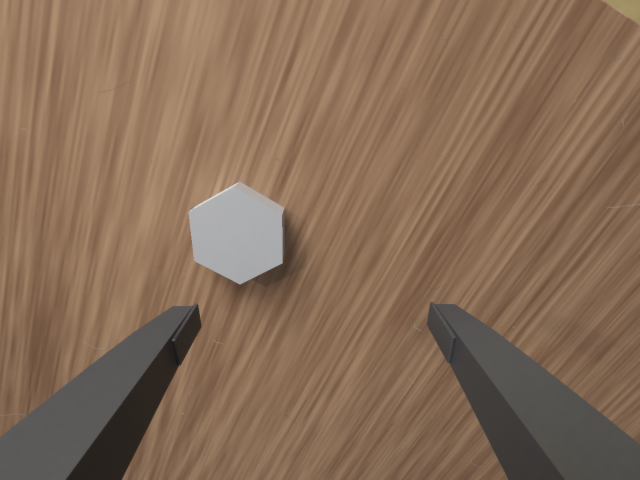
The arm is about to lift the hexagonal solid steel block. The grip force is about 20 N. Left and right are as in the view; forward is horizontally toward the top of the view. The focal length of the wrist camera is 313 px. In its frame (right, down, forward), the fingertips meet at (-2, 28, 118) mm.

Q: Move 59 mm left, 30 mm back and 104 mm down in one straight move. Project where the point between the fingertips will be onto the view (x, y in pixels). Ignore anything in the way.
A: (232, 266)

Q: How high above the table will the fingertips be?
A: 16 mm

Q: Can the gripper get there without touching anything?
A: Yes

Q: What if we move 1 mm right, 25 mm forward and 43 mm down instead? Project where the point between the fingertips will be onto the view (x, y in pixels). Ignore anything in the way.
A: (317, 218)

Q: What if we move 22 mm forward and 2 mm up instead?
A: (314, 264)

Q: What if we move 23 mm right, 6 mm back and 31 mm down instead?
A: (362, 287)

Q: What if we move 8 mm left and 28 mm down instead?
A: (298, 279)

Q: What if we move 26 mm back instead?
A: (315, 367)

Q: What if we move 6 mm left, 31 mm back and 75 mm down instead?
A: (305, 288)

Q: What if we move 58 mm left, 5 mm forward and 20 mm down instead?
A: (178, 279)

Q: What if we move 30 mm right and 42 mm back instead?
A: (385, 397)
